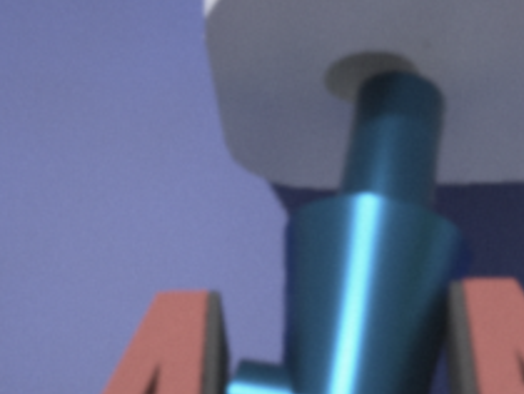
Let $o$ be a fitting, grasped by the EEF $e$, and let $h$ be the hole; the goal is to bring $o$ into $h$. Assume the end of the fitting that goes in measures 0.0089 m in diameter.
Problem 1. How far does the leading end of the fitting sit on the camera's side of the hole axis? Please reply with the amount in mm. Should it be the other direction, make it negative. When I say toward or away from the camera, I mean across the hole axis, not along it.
-1.9

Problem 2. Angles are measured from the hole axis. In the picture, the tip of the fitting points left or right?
right

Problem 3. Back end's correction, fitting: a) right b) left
a

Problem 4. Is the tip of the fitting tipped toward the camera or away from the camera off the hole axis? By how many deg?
Away, 5 degrees

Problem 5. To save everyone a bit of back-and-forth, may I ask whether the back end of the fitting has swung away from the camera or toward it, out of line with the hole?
Toward
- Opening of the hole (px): (371, 78)
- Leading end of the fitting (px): (401, 97)
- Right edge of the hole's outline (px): (419, 75)
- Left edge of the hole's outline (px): (323, 82)
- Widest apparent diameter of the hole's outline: 96 px
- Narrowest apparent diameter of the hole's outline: 54 px
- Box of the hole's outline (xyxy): [323, 50, 419, 105]
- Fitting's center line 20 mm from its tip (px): (372, 276)
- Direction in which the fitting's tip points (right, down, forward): [0.16, -0.86, 0.48]
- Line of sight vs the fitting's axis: 53 degrees
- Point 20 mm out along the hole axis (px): (382, 266)
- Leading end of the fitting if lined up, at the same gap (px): (372, 89)
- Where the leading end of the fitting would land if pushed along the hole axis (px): (401, 87)
